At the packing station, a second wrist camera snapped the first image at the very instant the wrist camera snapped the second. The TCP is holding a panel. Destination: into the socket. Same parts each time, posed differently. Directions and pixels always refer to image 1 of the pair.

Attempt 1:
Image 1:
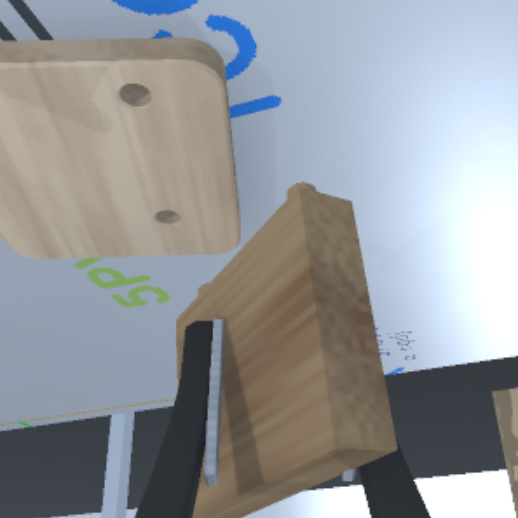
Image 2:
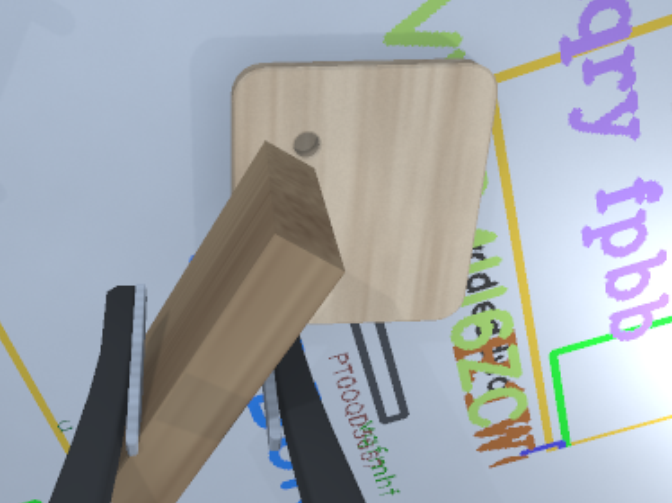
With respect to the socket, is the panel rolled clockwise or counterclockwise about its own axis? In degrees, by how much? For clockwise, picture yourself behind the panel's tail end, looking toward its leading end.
Clockwise, 30 deg

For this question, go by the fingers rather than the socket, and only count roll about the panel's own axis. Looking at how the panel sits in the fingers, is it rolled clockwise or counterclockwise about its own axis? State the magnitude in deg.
Clockwise, 30 deg

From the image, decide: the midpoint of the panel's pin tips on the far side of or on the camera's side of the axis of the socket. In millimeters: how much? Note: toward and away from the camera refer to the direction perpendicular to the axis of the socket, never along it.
Far side, 0.3 mm

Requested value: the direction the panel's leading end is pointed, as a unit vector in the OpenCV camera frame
[-0.11, -0.87, 0.47]

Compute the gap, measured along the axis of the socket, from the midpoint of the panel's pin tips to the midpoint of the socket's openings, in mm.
22.1 mm

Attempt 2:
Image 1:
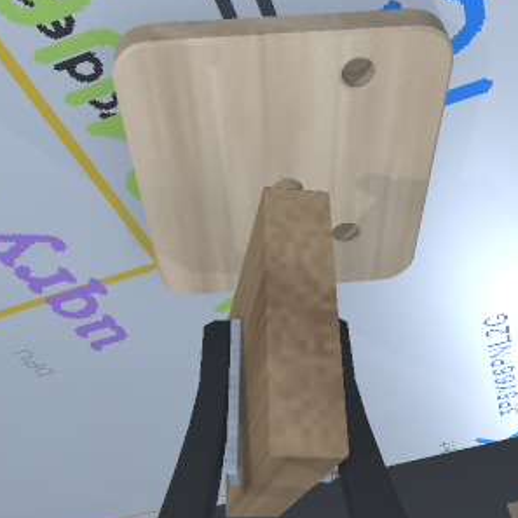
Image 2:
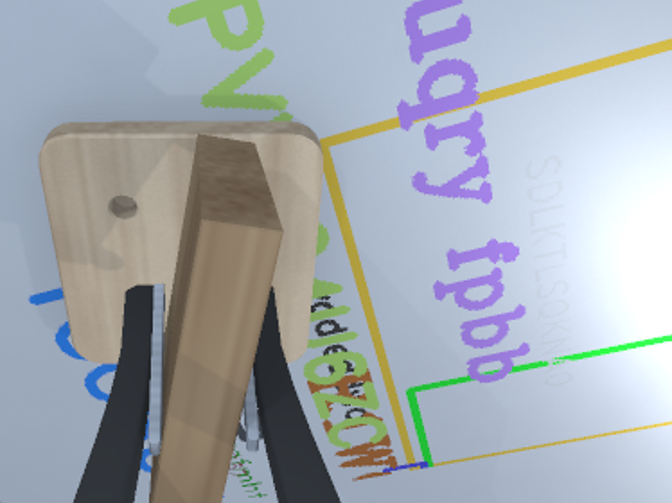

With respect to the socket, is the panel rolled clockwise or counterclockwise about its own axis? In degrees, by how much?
Clockwise, 11 deg

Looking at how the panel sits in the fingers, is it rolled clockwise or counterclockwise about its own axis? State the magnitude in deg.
Clockwise, 11 deg

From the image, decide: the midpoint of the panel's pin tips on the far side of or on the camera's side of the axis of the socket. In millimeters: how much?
Far side, 12.8 mm

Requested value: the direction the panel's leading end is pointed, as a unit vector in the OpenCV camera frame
[-0.04, -0.88, 0.46]

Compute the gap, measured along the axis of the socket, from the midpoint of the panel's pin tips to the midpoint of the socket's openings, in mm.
8.4 mm

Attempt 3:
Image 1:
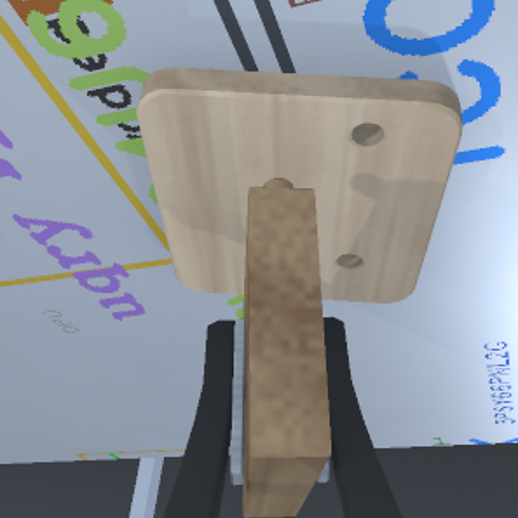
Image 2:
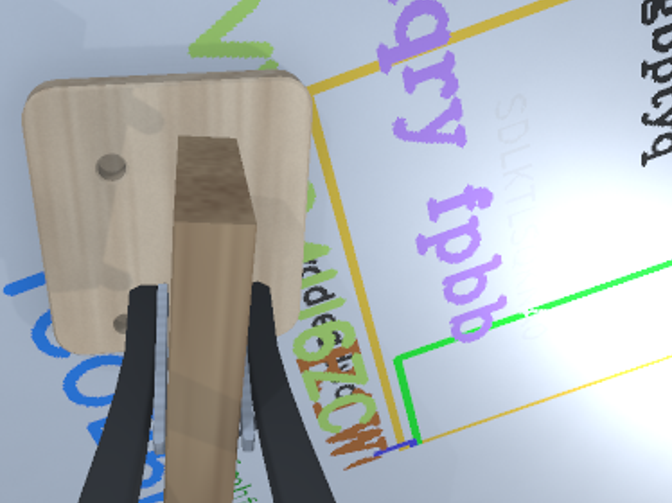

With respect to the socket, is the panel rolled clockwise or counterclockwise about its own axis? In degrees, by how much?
Clockwise, 4 deg

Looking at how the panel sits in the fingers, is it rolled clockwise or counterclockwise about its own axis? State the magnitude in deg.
Clockwise, 4 deg

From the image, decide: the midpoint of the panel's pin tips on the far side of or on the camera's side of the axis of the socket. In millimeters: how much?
Far side, 3.4 mm

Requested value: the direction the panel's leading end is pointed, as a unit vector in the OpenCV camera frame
[-0.04, -0.88, 0.46]

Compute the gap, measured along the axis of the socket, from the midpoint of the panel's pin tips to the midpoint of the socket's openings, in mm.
9.7 mm

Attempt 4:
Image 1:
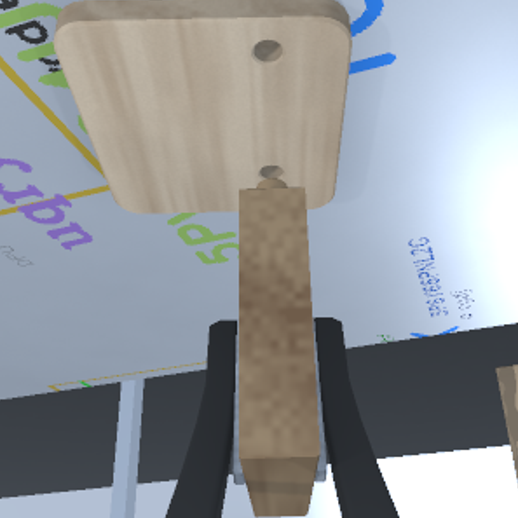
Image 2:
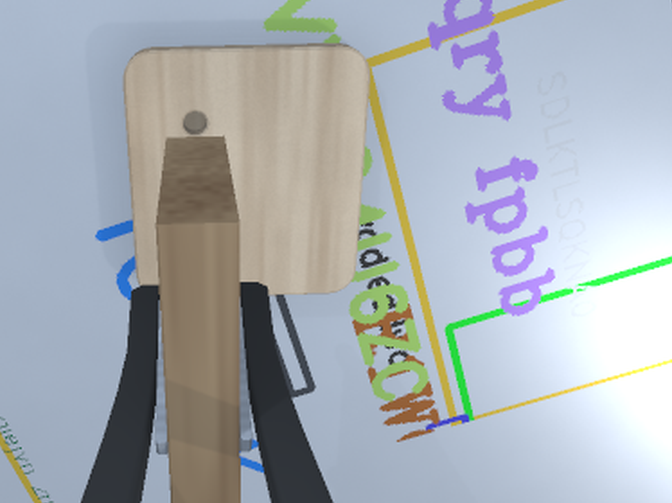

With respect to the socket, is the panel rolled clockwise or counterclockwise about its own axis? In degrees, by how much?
0 deg

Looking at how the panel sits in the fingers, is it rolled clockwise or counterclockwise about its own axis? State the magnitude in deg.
0 deg

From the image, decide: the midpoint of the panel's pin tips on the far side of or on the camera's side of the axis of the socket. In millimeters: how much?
0.0 mm

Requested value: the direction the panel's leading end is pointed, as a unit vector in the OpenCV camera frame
[-0.04, -0.88, 0.46]

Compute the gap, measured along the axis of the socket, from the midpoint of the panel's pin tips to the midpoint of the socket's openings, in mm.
38.1 mm

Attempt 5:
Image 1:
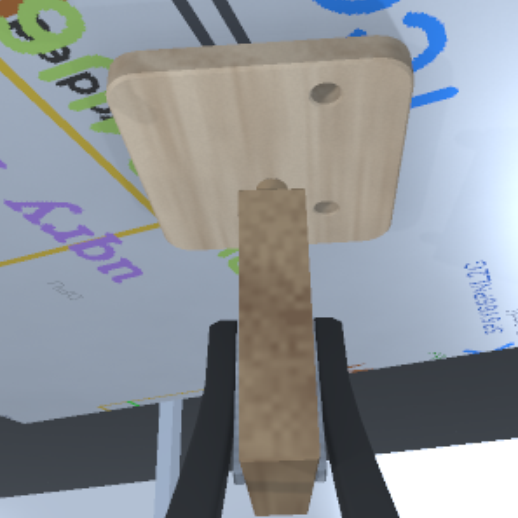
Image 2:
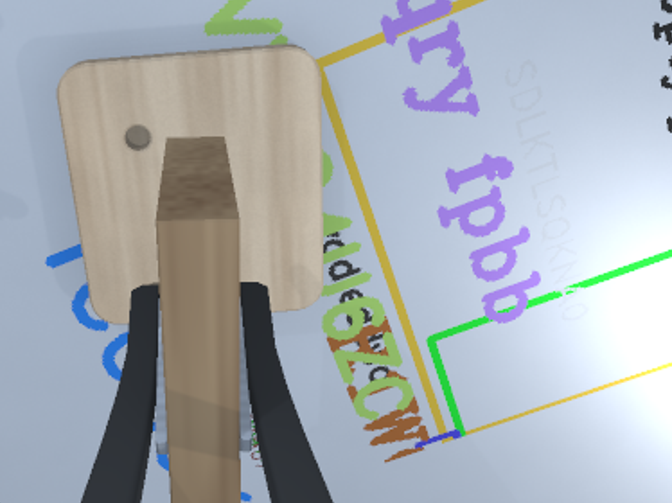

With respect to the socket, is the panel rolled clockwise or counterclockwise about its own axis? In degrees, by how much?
Clockwise, 3 deg

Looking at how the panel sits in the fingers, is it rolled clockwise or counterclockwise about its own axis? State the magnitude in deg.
0 deg

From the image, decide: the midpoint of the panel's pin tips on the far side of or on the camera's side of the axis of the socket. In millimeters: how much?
Camera's side, 0.9 mm

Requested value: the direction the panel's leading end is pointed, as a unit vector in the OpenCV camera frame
[-0.04, -0.89, 0.45]

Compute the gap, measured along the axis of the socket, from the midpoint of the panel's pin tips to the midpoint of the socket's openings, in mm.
24.5 mm
